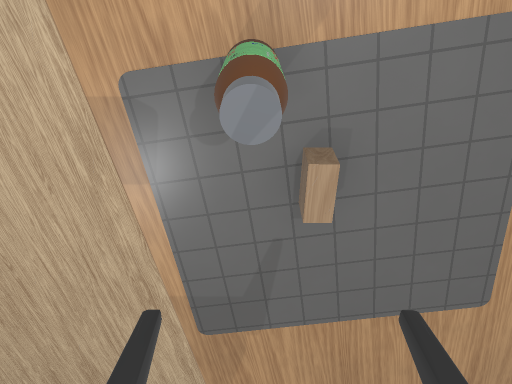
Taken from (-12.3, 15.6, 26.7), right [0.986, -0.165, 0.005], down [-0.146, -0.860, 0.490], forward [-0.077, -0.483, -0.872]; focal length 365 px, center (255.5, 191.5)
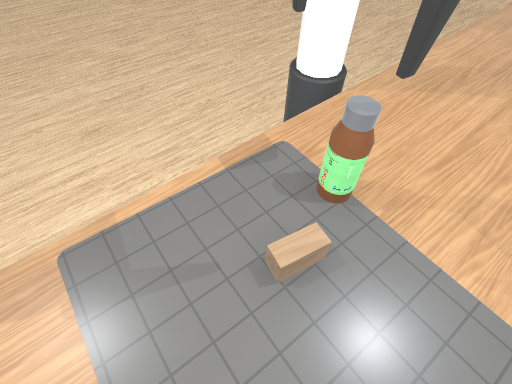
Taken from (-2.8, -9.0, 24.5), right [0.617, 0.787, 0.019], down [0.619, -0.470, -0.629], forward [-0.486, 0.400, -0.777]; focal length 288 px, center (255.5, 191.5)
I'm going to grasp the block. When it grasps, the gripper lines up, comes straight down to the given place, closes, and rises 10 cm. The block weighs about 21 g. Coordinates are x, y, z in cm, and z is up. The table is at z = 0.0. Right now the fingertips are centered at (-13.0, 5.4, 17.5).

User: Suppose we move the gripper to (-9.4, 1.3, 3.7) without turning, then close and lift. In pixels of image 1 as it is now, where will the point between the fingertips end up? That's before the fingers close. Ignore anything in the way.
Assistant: (325, 201)

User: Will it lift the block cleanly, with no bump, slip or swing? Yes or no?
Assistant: No
